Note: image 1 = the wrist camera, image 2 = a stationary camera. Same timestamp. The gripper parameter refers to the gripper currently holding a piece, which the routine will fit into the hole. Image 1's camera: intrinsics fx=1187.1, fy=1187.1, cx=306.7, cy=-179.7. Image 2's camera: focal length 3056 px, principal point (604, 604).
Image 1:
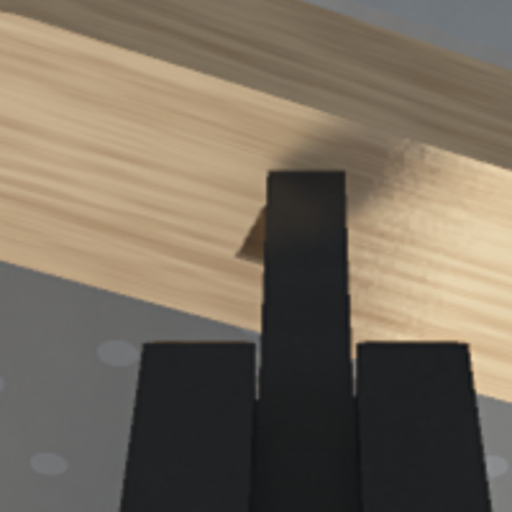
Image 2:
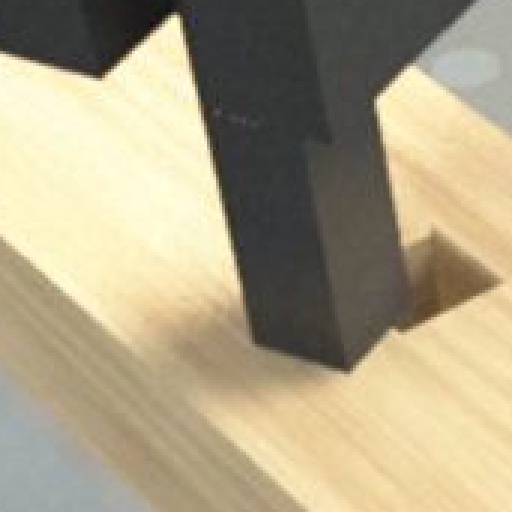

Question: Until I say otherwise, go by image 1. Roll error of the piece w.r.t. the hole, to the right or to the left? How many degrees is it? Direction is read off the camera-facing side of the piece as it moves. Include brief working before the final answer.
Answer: Across its leading end, its midline runs from (267, 198) to (344, 198)
Matched to the hole, that would run from (270, 188) to (341, 209)
So it's rolled about 22° to the left
Answer: left, 22°
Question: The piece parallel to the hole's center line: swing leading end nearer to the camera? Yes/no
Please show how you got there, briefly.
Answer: Leading end at (306, 198)
30 mm back along its center line: (305, 457)
If it were straight, that would be at (298, 465)
The difference has a component of 7.5 px nearer to the camera
At about 6.69 px/mm, that's 7.5 / 6.69 = 1.1 mm
Its rear end leans asin(1.1 / 30) = 2° that way, so its leading end points further from the camera
Answer: yes
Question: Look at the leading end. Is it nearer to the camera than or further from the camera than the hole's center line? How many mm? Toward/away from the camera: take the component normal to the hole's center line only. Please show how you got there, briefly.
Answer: Image 1: leading end at (306, 198), hole at (287, 242)
Image 2: leading end at (333, 325), hole at (415, 279)
Let g be the gap along the axis, d the offset away from image 1's camera, and s the offset to the right in image 1
s ≈ 1.9 mm
In image 1 it looks -4.6 mm out along the axis: 0.77 g + 0.64 d - 0.01 s = -4.6
In image 2 it looks -6.3 mm across the axis (right is positive): 0.63 d - 0.78 s = -6.3
Solving: g = 0.4 mm, d = -7.6 mm
Answer: nearer, 7.6 mm
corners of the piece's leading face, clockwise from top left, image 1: (267, 170), (345, 170), (344, 226), (268, 226)
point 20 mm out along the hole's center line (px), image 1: (280, 407)
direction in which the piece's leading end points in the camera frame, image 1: [0.00, -0.48, 0.88]
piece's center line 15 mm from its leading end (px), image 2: (298, 154)
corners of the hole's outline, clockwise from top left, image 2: (333, 277), (430, 229), (499, 282), (400, 331)
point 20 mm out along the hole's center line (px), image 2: (385, 46)
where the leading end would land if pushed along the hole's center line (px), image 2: (334, 329)
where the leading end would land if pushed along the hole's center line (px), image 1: (306, 196)
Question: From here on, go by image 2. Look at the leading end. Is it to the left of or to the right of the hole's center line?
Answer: left
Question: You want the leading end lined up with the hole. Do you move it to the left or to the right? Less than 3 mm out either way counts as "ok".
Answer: right
